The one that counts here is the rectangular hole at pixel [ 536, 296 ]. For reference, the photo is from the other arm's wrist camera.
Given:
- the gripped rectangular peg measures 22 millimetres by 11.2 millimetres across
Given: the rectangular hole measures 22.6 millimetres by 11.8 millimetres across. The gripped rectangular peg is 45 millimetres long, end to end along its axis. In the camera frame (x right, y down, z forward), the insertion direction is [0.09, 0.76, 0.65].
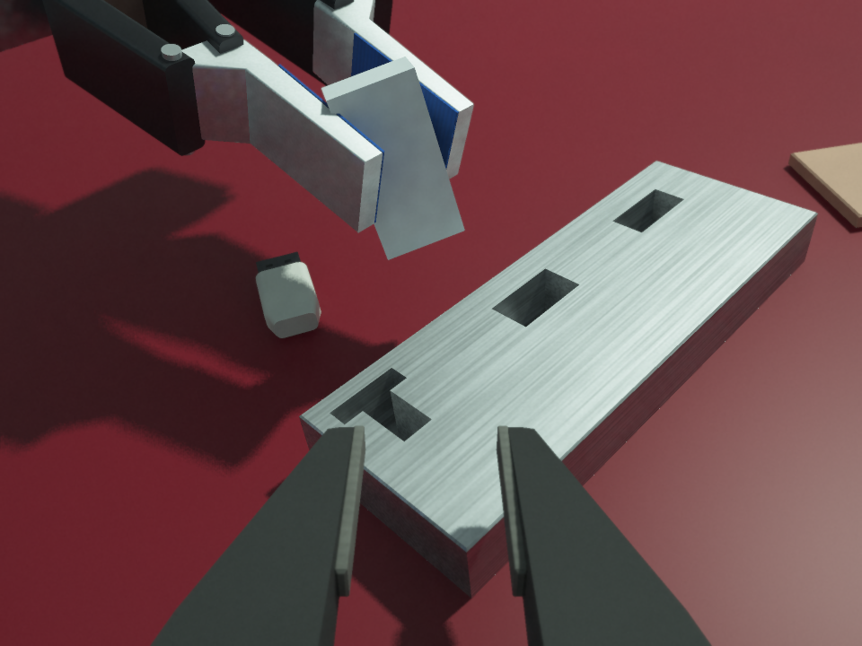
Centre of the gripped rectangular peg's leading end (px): [422, 236]
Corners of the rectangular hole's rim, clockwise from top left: [491, 308], [545, 268], [579, 284], [525, 327]
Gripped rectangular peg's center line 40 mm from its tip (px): [373, 98]
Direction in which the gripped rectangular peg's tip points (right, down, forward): [0.28, 0.77, 0.57]
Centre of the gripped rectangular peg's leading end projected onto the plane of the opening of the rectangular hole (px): [426, 274]
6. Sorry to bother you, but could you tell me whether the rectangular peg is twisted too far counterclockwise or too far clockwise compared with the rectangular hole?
Clockwise
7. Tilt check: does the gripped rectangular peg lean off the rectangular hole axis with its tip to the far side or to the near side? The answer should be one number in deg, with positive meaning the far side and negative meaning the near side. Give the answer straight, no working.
-4
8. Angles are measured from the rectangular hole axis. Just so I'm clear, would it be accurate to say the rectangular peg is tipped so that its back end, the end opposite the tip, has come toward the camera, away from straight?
No
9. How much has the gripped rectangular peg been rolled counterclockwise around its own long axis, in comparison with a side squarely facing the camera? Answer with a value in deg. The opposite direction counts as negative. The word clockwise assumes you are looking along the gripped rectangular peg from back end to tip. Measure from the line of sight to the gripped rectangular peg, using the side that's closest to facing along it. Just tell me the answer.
3
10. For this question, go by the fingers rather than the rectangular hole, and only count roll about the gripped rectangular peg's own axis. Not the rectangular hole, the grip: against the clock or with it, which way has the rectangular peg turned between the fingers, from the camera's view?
with
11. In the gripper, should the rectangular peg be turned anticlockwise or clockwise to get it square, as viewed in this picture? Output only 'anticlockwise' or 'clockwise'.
anticlockwise
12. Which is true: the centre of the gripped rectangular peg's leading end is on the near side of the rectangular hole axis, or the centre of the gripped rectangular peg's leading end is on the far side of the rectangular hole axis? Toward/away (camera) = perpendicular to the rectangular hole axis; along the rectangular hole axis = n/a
Far side
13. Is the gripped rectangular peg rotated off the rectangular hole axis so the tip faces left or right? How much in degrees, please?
Right, 11 degrees
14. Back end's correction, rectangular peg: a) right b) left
a
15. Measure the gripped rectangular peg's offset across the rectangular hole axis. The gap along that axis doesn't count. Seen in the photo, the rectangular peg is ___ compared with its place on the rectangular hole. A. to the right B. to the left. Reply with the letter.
B
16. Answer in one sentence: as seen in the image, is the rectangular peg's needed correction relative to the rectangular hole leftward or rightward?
Its needed correction is rightward.
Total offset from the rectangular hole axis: 32.4 mm
